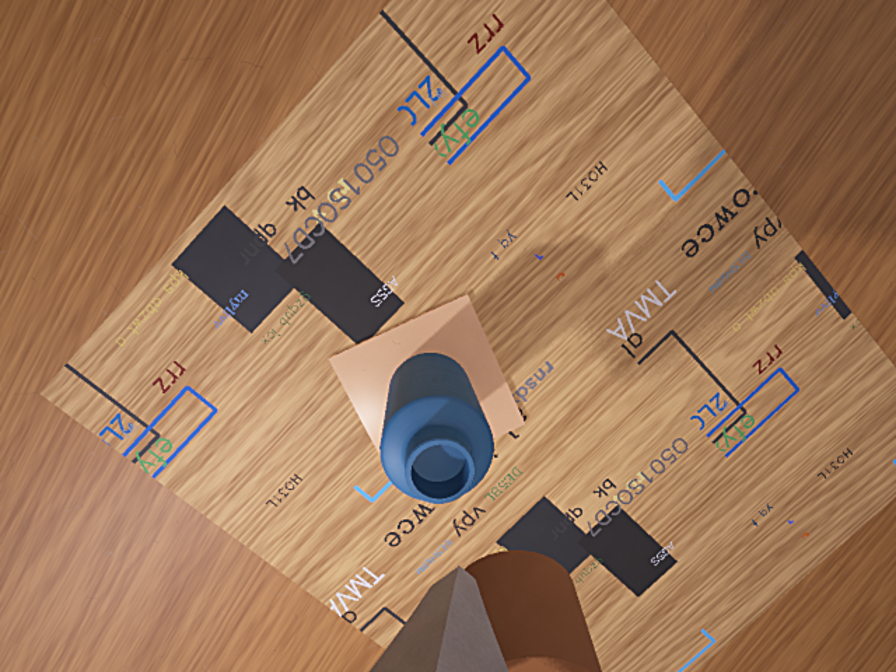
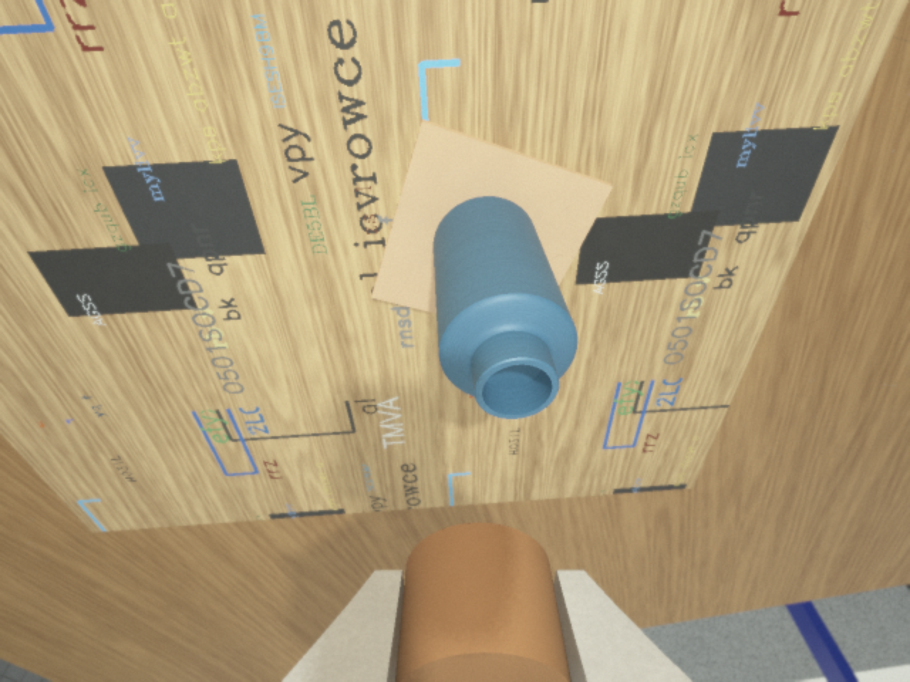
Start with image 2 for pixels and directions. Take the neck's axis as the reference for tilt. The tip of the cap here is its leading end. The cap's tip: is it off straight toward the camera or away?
Away, by 9°.
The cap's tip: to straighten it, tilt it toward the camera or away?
Toward, by 9°.
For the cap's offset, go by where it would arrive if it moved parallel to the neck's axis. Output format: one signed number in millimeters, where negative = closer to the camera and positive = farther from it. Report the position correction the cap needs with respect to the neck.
-2.1
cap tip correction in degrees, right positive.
-2
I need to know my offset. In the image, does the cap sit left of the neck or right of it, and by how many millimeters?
Left of it, 14.9 mm
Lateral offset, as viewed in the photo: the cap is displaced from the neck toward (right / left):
Left
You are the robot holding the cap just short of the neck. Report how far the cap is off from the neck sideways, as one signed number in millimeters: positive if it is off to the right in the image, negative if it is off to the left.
-14.9 mm
